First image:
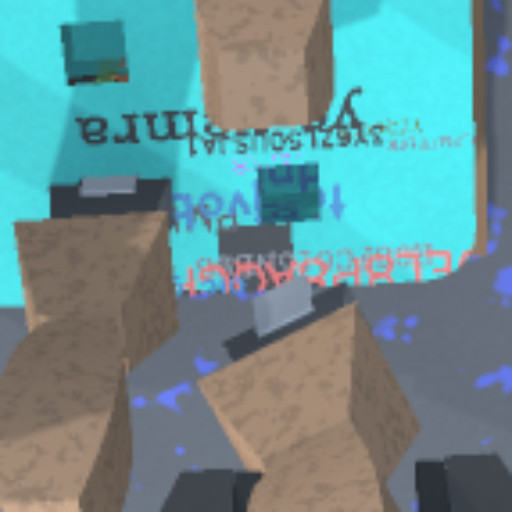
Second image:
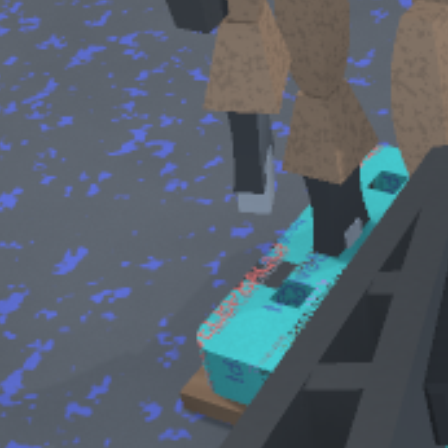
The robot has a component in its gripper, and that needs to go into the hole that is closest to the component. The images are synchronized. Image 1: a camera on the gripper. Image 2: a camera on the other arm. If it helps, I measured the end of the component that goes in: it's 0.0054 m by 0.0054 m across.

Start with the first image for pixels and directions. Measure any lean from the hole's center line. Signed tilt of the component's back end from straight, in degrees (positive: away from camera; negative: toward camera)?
-7.6°
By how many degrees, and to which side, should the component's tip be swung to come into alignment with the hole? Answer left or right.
3.1 degrees, right
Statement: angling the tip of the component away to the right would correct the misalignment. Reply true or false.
true
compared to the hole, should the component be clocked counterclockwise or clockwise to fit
clockwise
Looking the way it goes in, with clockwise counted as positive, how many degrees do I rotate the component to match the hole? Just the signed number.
+23.2
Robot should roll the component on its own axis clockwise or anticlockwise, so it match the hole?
clockwise
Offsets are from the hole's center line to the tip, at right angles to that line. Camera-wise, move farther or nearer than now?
Nearer
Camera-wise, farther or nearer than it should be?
Farther
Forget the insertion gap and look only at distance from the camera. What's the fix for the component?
Move it toward the camera.
